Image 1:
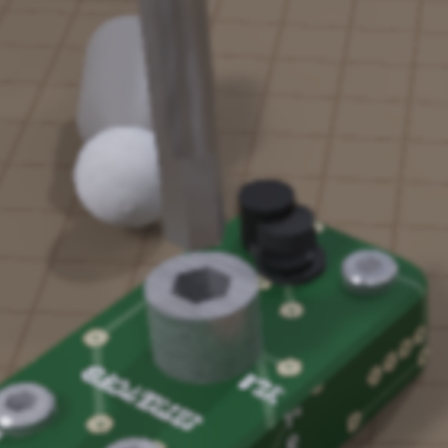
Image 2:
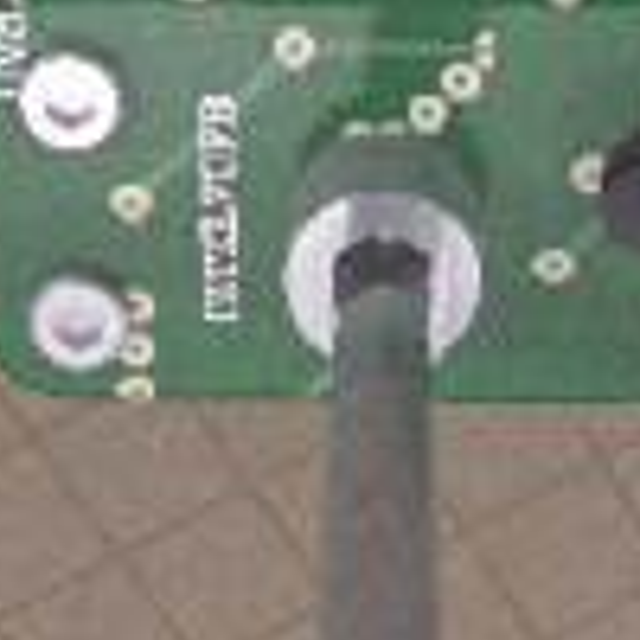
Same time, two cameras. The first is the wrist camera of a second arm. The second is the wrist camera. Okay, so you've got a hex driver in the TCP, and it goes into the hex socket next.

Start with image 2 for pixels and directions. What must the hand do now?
It's lined up and straight, so push it straight in.
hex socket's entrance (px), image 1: [201, 284]
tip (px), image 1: [196, 237]
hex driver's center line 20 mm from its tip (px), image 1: [176, 35]
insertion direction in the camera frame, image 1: [-0.08, 0.77, 0.64]
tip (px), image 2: [382, 329]
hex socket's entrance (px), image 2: [382, 281]
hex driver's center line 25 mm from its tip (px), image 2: [378, 586]
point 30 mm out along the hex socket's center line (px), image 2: [379, 582]
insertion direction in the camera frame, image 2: [0.03, -0.59, 0.80]
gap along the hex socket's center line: 5 mm
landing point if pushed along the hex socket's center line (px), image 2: [382, 281]
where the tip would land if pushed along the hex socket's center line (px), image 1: [201, 284]
